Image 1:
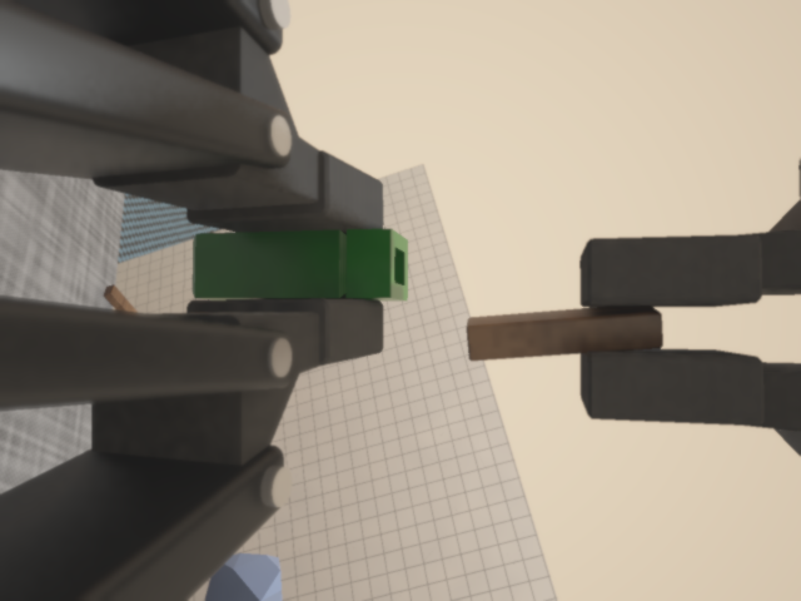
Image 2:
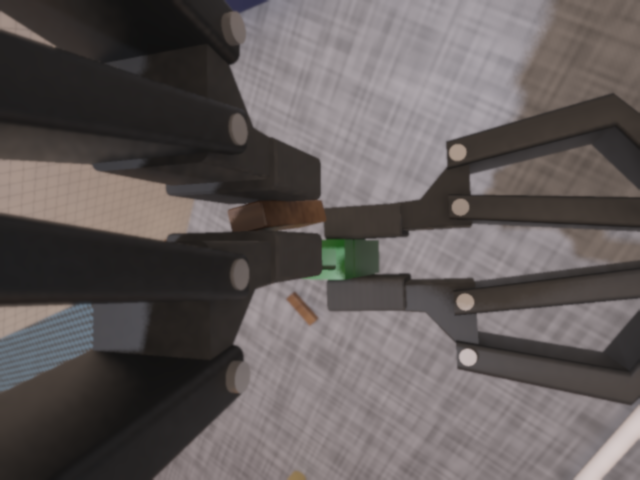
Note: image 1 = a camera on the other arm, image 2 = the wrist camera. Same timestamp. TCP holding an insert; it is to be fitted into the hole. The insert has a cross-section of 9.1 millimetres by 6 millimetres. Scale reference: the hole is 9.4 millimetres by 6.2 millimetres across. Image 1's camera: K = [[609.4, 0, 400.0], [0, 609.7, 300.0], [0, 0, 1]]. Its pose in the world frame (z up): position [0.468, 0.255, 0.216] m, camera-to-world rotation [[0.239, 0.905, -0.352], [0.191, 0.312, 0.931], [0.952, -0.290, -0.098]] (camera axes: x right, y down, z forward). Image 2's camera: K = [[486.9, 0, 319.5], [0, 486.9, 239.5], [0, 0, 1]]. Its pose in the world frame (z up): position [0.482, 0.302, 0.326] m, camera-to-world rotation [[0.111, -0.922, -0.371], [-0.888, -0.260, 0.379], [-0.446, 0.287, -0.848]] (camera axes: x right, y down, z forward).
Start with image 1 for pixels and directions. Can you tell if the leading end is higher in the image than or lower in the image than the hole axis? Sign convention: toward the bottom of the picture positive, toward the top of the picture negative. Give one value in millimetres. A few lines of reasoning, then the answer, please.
Leading end at (468, 338), hole at (400, 267)
Gap along the axis ≈ 12.4 mm
Pushed straight in, it lands at (396, 337)
Its miss has a component of 70.8 px toward the bottom of the picture
Scale that way ≈ 5.69 px/mm
Offset = 70.8 / 5.69 = 12.4 mm
=> +12.4

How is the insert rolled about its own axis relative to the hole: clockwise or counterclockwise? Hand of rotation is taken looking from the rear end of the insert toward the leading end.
Counterclockwise

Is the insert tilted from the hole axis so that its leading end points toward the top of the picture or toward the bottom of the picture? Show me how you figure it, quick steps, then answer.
Leading end at (468, 338)
30 mm back along its center line: (653, 324)
If it were straight, that would be at (656, 340)
The difference has a component of 15.5 px toward the top of the picture
At about 6.22 px/mm, that's 15.5 / 6.22 = 2.5 mm
Its rear end leans asin(2.5 / 30) = 5° that way, so its leading end points toward the bottom of the picture
=> Down

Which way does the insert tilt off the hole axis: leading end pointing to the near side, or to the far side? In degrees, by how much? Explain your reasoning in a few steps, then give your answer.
Leading end at (468, 338)
30 mm back along its center line: (653, 324)
If it were straight, that would be at (656, 340)
The difference has a component of 1.9 px to the far side
At about 1.33 px/mm, that's 1.9 / 1.33 = 1.4 mm
Its rear end leans asin(1.4 / 30) = 3° that way, so its leading end points to the near side
=> 3 degrees to the near side

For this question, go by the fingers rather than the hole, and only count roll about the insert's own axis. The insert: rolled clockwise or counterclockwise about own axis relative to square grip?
Counterclockwise

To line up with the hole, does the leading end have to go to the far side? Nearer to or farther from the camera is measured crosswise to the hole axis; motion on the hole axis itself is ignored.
Yes

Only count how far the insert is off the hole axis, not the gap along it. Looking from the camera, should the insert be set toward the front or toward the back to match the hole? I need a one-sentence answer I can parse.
It should be set toward the back.
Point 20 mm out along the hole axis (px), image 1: (514, 265)
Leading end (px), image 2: (310, 214)
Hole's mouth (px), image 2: (320, 259)
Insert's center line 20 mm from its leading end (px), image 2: (271, 216)
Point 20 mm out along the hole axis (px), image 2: (290, 261)
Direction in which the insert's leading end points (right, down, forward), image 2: [0.43, -0.08, 0.90]
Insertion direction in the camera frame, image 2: [0.39, 0.01, 0.92]
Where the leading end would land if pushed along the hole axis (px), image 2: (327, 216)

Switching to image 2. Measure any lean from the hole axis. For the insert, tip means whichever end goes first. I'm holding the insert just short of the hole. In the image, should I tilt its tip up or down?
Down
